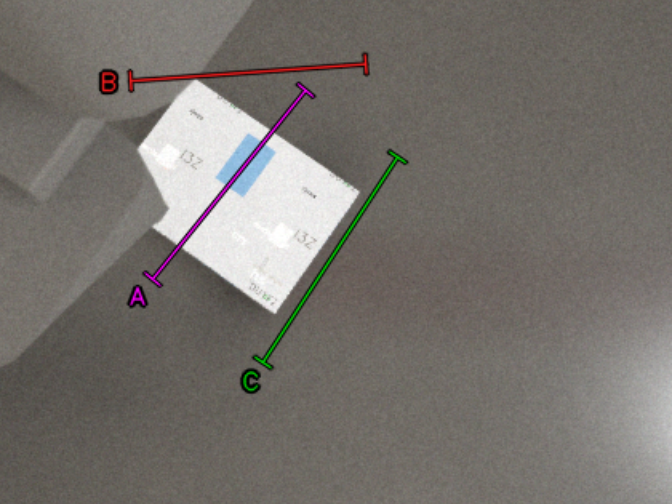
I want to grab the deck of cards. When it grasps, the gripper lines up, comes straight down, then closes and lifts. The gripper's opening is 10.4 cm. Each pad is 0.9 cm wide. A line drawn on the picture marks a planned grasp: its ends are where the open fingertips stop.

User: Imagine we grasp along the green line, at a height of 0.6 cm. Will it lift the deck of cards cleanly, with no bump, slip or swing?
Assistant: No.
